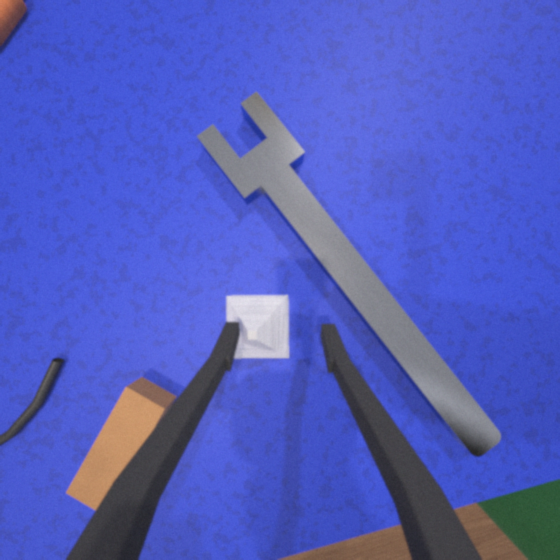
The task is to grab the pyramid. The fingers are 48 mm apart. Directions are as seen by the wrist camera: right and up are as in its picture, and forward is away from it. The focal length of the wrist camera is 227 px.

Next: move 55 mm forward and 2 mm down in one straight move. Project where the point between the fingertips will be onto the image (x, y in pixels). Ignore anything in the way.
(280, 317)

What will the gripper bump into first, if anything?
The pyramid

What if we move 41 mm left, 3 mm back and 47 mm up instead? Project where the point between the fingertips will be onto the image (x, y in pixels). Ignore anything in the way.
(209, 248)

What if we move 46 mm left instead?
(202, 328)

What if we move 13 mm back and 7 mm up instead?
(280, 321)

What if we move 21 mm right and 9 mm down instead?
(314, 343)

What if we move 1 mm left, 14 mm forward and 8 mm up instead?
(278, 311)
